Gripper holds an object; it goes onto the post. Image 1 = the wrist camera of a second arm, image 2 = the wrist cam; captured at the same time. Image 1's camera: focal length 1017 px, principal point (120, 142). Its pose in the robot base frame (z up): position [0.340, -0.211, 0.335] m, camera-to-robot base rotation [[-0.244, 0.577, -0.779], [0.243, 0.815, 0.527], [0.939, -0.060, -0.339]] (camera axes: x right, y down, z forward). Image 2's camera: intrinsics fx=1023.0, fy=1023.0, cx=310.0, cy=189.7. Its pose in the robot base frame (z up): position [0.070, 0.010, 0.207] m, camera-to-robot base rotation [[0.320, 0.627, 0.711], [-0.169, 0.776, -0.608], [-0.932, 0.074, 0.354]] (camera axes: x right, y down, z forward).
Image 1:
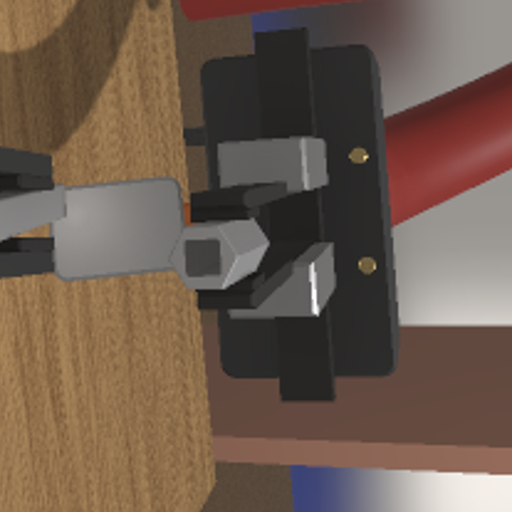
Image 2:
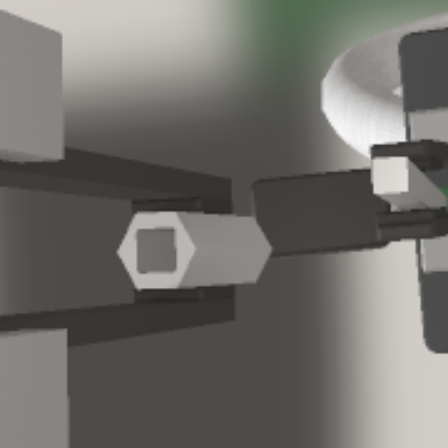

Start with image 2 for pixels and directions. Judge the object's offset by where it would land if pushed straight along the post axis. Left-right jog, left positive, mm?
-27 mm

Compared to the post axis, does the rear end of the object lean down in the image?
yes

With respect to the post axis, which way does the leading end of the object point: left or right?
right

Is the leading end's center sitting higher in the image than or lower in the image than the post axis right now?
lower

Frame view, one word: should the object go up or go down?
up

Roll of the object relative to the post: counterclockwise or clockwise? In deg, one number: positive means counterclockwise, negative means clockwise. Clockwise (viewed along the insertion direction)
-2
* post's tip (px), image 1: (49, 200)
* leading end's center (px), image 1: (202, 257)
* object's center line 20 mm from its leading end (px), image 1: (226, 248)
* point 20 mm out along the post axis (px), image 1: (76, 193)
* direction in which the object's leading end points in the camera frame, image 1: [-0.32, -0.01, -0.95]
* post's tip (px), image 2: (390, 175)
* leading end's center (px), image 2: (238, 250)
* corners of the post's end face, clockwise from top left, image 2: (371, 158), (406, 155), (408, 191), (373, 194)
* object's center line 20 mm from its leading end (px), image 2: (188, 250)
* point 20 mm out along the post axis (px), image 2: (370, 160)
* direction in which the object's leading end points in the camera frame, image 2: [0.34, 0.05, 0.94]
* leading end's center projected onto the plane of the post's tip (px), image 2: (240, 250)
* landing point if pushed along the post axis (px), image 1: (201, 259)
